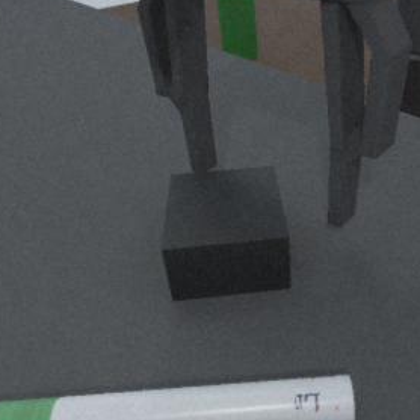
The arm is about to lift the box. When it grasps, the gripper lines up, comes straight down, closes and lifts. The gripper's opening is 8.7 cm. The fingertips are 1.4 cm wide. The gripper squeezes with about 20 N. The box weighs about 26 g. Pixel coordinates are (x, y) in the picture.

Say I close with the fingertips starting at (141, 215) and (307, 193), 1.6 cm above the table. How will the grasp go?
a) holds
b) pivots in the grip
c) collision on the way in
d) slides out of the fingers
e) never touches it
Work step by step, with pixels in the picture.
Way in: clear.
The fingers overlap it by 1.4 cm from their tips.
Width at the pads: 5.5 cm
Once gripped, the pads press on it head-on.
Weight: about 26 g
Center of mass: (227, 228), 2.0 cm horizontally from the middle of where it's gripped
The pads can hold that.
Answer: a
